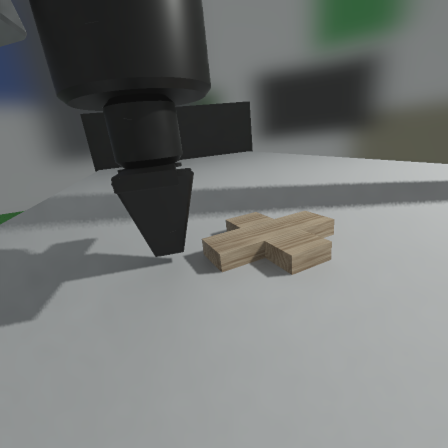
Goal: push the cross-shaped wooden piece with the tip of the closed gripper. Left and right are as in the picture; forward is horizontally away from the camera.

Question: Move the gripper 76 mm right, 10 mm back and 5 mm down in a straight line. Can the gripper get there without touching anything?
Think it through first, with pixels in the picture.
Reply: Path of the gripper's tip: (169, 253) to (308, 256)
Height above the table: 6 mm to 1 mm
After 12 mm, a finger hits the cross-shaped wooden piece at (203, 239).
Answer: No
